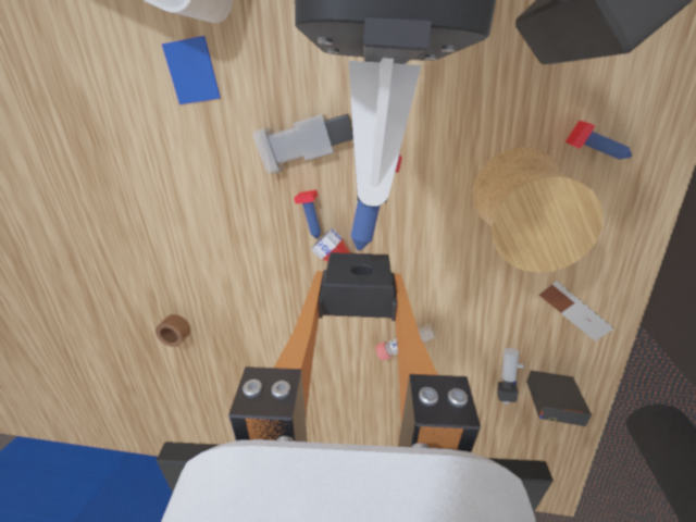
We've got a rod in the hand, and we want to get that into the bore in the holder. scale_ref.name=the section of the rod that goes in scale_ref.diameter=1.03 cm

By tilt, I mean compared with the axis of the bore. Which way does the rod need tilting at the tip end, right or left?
Right

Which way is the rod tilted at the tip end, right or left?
Left

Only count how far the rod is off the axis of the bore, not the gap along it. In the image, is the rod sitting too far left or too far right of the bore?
Left

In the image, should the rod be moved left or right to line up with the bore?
Right

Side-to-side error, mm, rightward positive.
-1.7 mm
